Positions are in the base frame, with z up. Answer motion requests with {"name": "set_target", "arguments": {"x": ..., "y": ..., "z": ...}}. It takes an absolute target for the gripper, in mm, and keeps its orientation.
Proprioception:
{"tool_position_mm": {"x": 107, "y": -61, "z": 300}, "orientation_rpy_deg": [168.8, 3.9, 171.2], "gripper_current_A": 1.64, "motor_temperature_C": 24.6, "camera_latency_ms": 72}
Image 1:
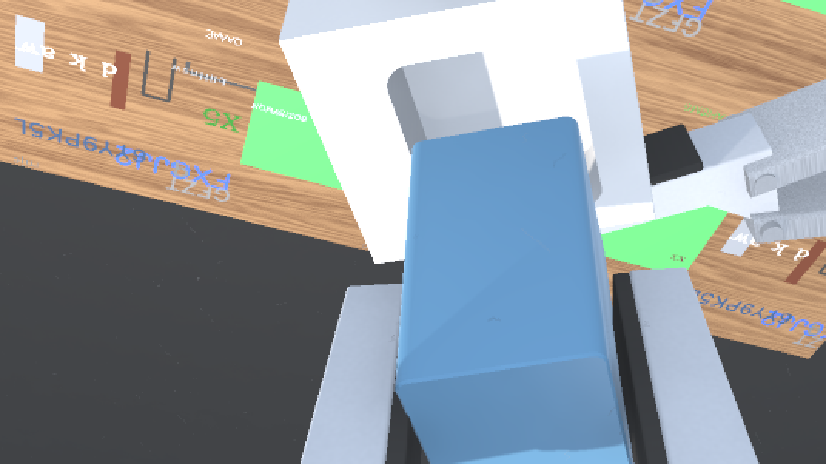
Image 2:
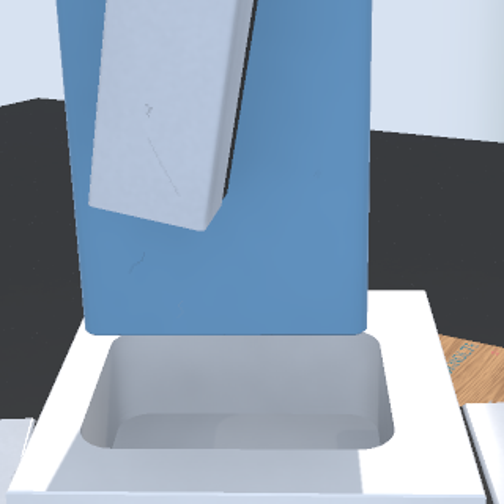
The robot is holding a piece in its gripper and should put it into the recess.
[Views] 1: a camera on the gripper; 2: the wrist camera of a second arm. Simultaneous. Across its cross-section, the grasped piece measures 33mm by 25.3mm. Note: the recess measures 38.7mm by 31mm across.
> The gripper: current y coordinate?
-61 mm
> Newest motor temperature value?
24.6 C
